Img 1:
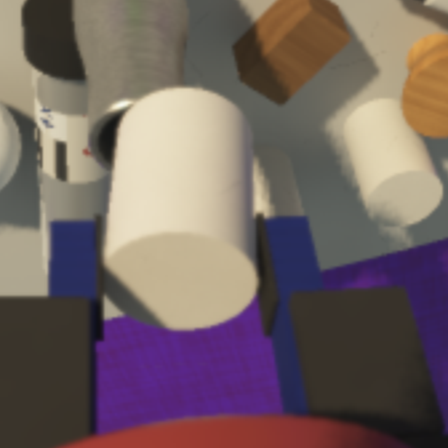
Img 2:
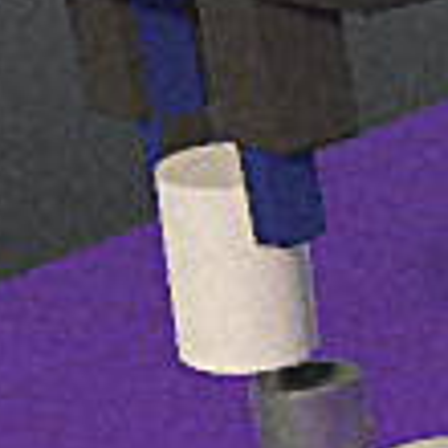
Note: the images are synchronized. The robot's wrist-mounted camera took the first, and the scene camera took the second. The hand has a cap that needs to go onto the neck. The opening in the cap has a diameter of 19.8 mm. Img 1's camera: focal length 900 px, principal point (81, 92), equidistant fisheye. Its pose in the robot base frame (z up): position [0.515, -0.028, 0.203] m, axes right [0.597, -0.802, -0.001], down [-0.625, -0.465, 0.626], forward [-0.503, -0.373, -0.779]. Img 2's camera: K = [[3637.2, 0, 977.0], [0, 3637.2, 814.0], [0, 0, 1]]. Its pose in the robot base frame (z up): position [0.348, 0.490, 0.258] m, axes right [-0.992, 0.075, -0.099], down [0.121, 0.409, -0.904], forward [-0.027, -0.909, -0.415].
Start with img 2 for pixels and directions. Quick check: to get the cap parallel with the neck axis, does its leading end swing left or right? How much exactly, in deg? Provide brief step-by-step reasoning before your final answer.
Leading end at (249, 348)
30 mm back along its center line: (228, 176)
If it were straight, that would be at (216, 173)
The difference has a component of 11.6 px right
At about 6.21 px/mm, that's 11.6 / 6.21 = 1.9 mm
Its tail end leans asin(1.9 / 30) = 4° that way, so its leading end points left
=> Right, 4°
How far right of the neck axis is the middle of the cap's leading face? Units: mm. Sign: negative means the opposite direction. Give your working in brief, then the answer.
Leading end at (249, 348), neck at (304, 376)
Gap along the axis ≈ 5.1 mm
Pushed straight on, it lands at (255, 377)
Its miss has a component of 48.3 px left
Scale that way ≈ 6.06 px/mm
Offset = 48.3 / 6.06 = 8.0 mm
=> -8.0
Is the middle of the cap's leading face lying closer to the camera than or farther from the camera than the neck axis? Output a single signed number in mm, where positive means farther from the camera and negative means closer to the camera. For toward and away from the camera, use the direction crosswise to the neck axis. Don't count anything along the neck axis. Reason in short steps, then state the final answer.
Img 2: leading end at (249, 348), neck at (304, 376)
Img 1: leading end at (185, 139), neck at (140, 141)
Let g be the gap along the axis, d the offset away from img 2's camera, and s the offset to the right in img 2
s ≈ -8.0 mm
In img 2 it looks 6.0 mm out along the axis: 0.96 g + 0.28 d = 6.0
In img 1 it looks 7.7 mm across the axis (right is positive): 0.83 d - 0.55 s = 7.7
Solving: g = 5.1 mm, d = 4.0 mm
=> +4.0
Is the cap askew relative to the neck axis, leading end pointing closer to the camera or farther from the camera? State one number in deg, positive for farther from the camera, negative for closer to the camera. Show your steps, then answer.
If it were straight, the cap would be seen about 74° from end-on
It's seen about 69° from end-on
Its tail end leans 74 - 69 = 5° closer to the camera, so its leading end points farther from the camera
=> +5
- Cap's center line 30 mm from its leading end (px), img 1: (179, 274)
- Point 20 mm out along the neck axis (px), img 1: (146, 223)
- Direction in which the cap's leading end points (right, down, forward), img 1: [0.11, -0.63, 0.77]
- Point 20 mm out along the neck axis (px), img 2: (282, 260)
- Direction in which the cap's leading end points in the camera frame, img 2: [0.02, 0.87, 0.49]
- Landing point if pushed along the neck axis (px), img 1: (182, 119)
